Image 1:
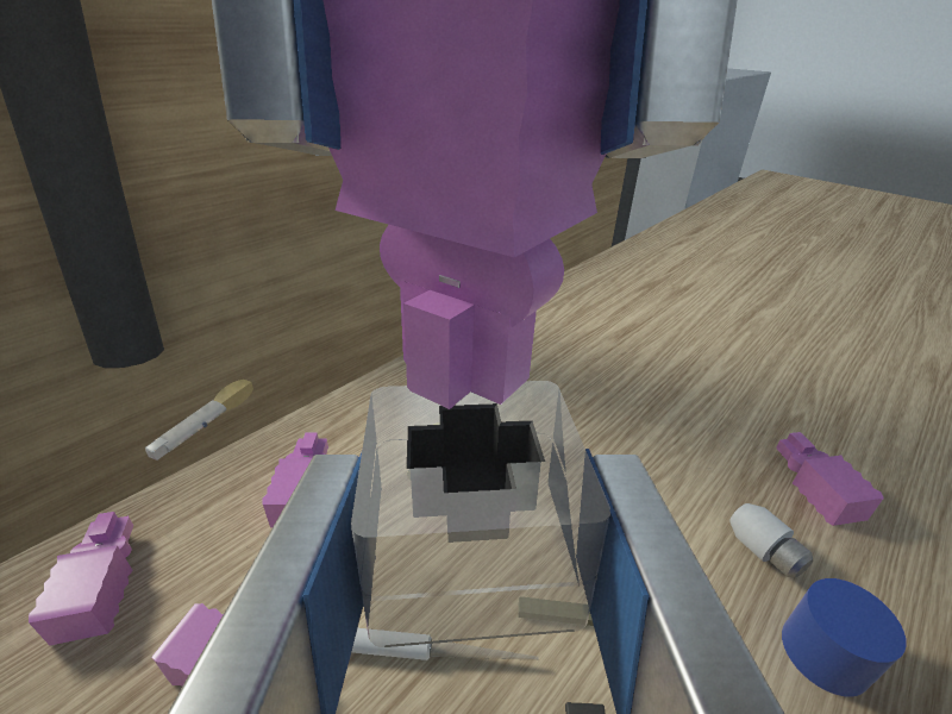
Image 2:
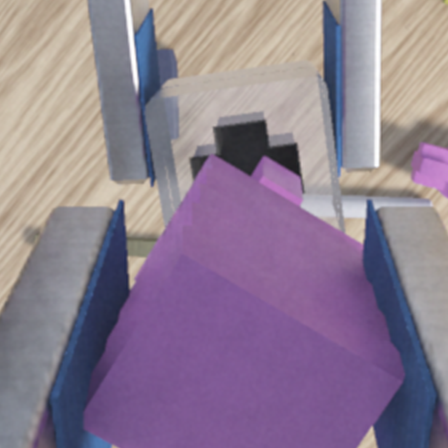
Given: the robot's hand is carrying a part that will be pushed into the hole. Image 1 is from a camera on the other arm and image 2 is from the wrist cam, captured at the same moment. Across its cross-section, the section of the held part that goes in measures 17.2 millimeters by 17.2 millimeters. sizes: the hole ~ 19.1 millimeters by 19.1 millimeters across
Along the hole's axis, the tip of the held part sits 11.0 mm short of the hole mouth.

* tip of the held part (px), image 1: (464, 373)
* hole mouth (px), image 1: (473, 443)
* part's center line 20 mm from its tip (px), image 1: (468, 239)
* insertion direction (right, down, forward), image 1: [-0.02, 0.87, 0.50]
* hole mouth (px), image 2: (247, 175)
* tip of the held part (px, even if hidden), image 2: (255, 207)
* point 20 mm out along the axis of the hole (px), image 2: (244, 213)
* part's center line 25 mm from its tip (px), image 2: (250, 267)
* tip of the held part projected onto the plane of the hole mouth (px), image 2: (255, 187)
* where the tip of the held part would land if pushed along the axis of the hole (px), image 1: (464, 433)

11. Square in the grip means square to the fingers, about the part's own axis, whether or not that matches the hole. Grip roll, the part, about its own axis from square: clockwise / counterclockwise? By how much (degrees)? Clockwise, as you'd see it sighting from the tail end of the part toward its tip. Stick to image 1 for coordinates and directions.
31° clockwise

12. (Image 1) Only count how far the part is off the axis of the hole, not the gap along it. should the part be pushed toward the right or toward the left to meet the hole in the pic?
toward the right

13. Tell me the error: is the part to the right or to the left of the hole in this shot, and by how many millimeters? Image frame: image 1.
To the left, 1 millimeter

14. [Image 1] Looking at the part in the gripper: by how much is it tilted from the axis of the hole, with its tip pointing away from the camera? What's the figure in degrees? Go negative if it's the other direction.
2

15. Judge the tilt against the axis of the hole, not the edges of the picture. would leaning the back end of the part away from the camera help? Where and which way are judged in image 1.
yes

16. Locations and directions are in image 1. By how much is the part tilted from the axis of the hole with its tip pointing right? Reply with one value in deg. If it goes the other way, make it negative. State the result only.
-1

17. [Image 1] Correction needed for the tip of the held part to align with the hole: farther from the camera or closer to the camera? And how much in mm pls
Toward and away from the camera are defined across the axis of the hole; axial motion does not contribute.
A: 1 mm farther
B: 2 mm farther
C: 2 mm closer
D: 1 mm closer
C
